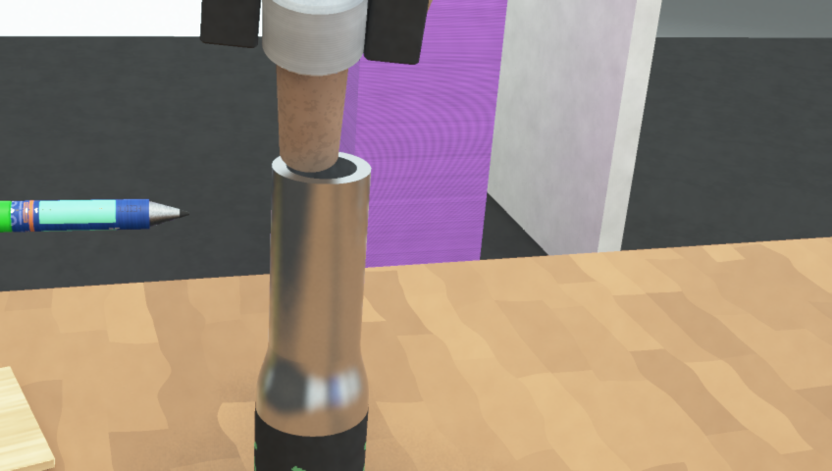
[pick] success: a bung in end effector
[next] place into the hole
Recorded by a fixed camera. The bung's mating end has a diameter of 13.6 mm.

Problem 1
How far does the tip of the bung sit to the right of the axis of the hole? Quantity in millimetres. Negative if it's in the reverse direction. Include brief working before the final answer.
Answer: Tip at [309, 152], hole at [321, 166]
Gap along the axis ≈ 2.4 mm
Pushed straight in, it lands at [308, 163]
Its miss has a component of 13.1 px to the left
Scale that way ≈ 4.9 px/mm
Offset = 13.1 / 4.9 = 2.7 mm
Answer: -2.7

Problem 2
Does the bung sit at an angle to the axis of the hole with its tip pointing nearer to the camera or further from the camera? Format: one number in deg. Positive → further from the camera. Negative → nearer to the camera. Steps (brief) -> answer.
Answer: If it were straight, the bung would be seen about 71° from end-on
It's seen about 49° from end-on
Its rear end leans 71 - 49 = 22° nearer to the camera, so its tip points further from the camera
Answer: 22

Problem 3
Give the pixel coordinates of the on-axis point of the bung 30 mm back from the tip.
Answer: [313, 29]

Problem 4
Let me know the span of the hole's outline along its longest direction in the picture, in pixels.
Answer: 71 px

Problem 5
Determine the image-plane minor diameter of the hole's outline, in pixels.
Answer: 24 px

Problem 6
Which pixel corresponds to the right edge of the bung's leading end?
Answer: [338, 154]

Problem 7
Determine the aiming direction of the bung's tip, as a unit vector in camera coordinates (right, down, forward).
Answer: [-0.10, 0.70, 0.71]

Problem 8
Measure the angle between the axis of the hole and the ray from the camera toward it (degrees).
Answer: 70°

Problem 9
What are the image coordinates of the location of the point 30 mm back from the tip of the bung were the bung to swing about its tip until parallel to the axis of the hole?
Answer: [314, 5]
